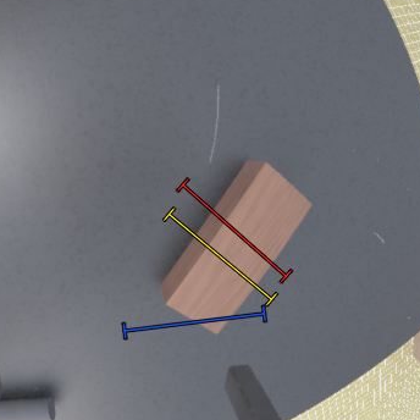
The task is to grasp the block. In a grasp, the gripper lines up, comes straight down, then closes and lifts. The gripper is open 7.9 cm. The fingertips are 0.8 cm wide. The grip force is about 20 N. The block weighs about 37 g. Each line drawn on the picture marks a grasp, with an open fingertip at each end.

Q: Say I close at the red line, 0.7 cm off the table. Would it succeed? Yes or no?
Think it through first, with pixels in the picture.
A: Open fingertips: [182, 184] and [286, 276]
Way in: clear.
The fingers overlap it by 1.5 cm from their tips.
Width at the pads: 3.3 cm
Once gripped, the pads press on it head-on.
Weight: about 37 g
Center of mass: [234, 246], 0.7 cm horizontally from the middle of where it's gripped
The pads can hold that.
Answer: Yes
